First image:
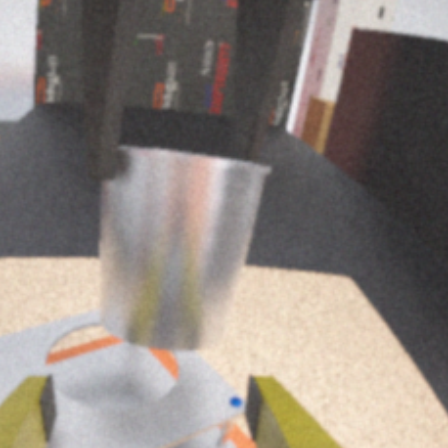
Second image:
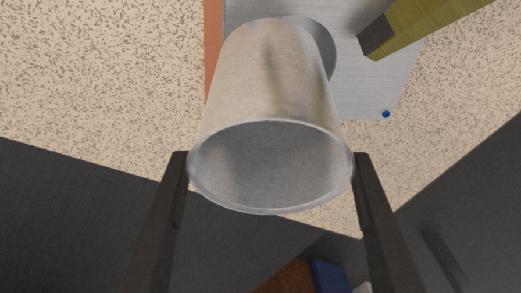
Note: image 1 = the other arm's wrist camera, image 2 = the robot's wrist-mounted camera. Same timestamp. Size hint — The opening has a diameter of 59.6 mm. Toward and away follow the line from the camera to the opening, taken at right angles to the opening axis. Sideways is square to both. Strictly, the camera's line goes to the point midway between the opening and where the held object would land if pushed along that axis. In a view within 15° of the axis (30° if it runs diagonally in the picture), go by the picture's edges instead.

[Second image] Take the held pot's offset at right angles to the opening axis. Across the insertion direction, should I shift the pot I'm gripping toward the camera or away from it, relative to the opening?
I should shift it away from the camera.

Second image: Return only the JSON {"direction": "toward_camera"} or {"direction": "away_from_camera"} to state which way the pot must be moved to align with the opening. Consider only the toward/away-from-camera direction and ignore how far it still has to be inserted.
{"direction": "away_from_camera"}

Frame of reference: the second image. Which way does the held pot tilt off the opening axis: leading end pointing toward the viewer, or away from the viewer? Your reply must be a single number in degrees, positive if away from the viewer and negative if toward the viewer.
-6.5

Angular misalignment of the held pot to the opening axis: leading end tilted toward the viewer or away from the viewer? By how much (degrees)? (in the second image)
toward, 6.5 degrees

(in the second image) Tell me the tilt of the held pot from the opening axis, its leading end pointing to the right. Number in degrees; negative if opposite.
11.5
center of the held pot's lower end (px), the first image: [163, 323]
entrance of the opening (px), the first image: [112, 361]
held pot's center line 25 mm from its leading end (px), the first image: [170, 265]
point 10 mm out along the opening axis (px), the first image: [113, 343]
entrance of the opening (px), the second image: [288, 66]
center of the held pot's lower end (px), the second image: [269, 65]
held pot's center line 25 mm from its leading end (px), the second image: [269, 98]
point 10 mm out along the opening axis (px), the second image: [291, 73]
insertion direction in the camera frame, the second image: [-0.13, -0.64, 0.75]
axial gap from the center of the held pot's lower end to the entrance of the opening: 0.0229 m
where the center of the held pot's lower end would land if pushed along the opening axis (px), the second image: [263, 47]
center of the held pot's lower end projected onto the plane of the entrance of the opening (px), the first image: [157, 365]
